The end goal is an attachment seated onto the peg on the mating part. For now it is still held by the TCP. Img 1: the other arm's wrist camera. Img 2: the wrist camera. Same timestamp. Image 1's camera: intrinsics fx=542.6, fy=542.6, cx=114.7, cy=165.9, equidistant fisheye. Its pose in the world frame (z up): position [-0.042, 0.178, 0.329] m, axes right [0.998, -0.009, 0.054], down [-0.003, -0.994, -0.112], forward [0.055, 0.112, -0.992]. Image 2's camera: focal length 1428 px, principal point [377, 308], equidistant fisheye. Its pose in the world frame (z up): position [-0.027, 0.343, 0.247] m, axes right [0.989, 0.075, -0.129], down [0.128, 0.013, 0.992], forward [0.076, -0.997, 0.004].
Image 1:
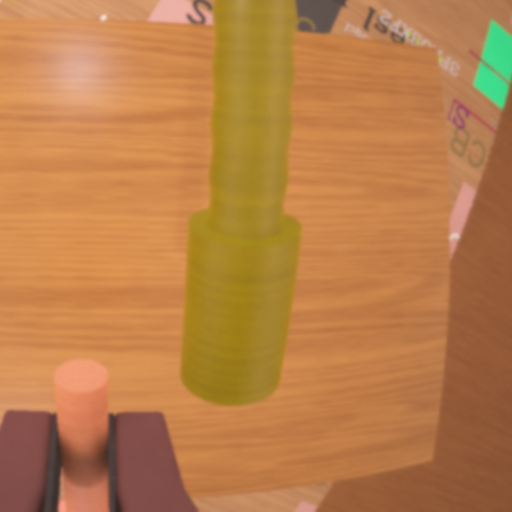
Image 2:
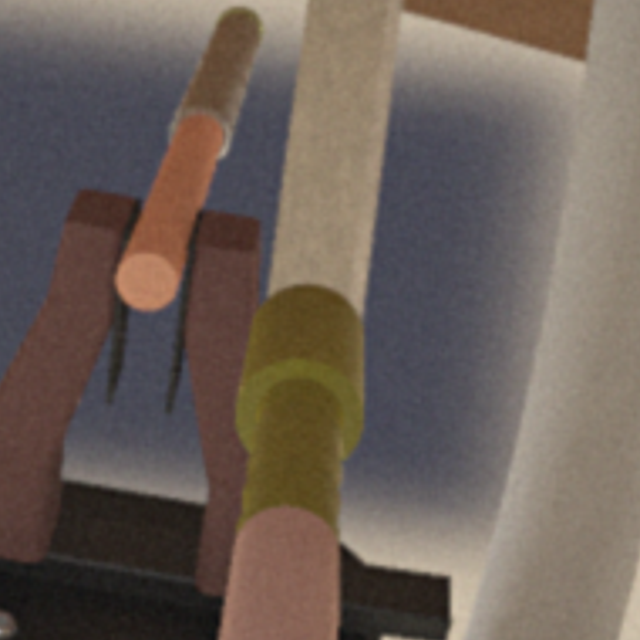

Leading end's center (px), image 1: [229, 375]
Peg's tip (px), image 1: [81, 375]
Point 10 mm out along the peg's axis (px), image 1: [78, 321]
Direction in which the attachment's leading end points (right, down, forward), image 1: [0.01, 0.97, 0.26]
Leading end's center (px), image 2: [307, 336]
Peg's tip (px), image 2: [146, 281]
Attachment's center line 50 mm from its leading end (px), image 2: [288, 532]
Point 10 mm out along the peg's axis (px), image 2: [135, 313]
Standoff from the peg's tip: 1.6 mm
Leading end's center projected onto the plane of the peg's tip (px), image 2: [308, 330]
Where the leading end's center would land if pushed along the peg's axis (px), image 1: [228, 384]
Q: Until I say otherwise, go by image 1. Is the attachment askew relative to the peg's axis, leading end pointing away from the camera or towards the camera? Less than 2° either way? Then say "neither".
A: Towards
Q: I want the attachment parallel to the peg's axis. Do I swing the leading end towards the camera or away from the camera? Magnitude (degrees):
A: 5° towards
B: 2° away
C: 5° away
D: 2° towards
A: B
